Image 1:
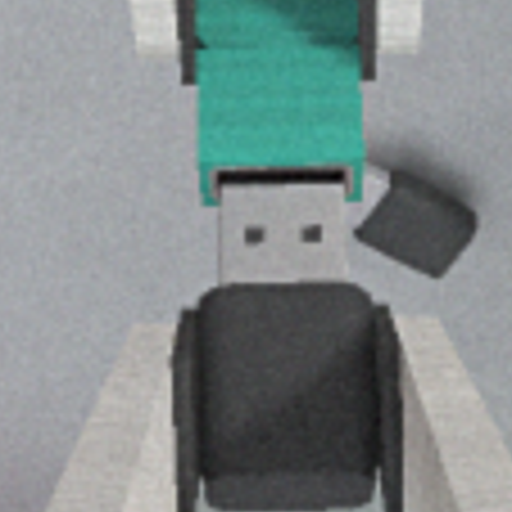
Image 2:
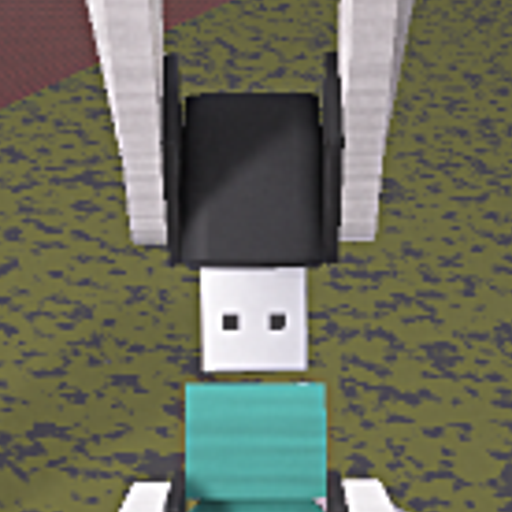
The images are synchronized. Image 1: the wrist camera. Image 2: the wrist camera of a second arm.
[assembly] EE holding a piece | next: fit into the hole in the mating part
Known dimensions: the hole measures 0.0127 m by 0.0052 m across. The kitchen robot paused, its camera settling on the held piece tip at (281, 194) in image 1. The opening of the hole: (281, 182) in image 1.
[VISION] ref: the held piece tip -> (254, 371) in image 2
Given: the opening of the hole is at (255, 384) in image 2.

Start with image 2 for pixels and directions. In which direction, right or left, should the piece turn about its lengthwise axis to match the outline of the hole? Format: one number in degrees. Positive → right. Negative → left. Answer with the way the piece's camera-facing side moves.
0.0

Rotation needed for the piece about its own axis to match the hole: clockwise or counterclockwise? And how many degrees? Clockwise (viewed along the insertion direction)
0.0 degrees
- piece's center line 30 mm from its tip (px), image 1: (289, 481)
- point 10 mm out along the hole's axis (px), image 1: (283, 272)
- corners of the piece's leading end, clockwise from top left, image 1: (218, 184), (344, 181), (343, 205), (220, 208)
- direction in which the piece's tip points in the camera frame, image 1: [-0.02, -0.89, 0.46]
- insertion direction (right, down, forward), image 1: [-0.02, -0.89, 0.46]
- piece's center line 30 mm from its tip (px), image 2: (252, 109)
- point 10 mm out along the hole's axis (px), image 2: (254, 297)
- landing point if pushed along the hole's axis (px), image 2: (255, 384)
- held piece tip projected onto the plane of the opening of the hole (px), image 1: (281, 182)

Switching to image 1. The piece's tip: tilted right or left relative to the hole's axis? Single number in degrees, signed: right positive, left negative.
0.0

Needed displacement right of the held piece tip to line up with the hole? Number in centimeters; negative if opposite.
0.00
